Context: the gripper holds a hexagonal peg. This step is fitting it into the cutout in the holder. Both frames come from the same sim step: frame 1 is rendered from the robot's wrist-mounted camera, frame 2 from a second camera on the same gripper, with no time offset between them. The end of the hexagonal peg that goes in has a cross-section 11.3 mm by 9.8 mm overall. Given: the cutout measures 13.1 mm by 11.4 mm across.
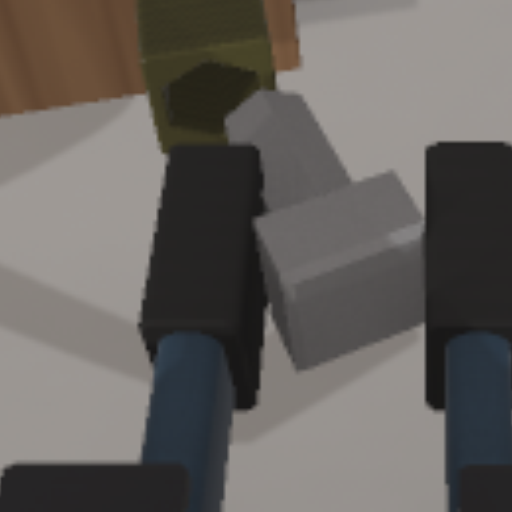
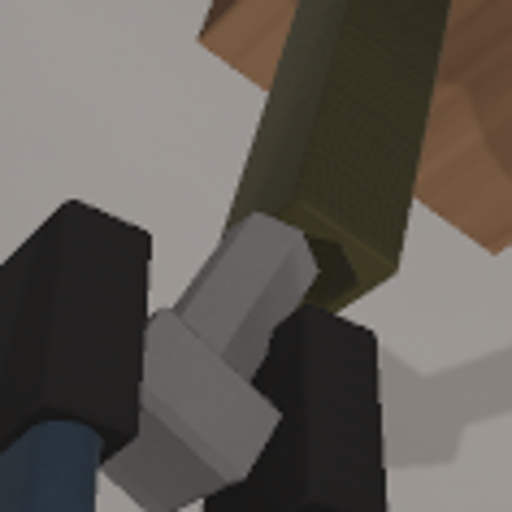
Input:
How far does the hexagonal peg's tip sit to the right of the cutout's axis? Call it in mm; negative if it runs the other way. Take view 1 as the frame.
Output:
6

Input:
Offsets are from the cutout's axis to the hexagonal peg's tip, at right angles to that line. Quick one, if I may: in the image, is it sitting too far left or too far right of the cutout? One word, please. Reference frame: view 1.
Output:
right

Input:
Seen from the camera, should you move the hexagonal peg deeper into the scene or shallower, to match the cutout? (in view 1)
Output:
Shallower

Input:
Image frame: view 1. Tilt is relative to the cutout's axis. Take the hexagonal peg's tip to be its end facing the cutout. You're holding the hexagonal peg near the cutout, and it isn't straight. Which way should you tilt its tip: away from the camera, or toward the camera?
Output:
toward

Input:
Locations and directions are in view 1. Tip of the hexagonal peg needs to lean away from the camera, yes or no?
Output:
No

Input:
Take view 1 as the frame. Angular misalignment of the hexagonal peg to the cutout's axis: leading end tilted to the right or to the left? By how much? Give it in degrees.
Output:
12.7° left

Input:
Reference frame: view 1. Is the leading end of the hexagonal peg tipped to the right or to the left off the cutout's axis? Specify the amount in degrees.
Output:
12.7° left

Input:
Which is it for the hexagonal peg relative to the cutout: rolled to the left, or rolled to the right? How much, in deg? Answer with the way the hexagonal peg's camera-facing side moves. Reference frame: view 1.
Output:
0.0°
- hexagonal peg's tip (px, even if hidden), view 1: (264, 120)
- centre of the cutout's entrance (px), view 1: (214, 100)
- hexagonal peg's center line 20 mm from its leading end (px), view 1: (323, 230)
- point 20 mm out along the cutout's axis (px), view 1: (231, 229)
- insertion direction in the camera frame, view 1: [-0.19, -0.67, 0.72]
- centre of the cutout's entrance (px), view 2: (302, 269)
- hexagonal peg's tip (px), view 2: (274, 248)
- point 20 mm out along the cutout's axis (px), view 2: (265, 410)
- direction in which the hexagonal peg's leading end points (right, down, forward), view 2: [0.44, -0.57, 0.69]
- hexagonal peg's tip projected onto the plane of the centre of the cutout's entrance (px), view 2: (278, 234)
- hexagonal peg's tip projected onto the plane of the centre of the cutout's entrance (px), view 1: (262, 108)

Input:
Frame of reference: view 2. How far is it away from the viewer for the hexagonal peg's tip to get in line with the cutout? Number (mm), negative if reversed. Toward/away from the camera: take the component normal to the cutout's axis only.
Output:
5
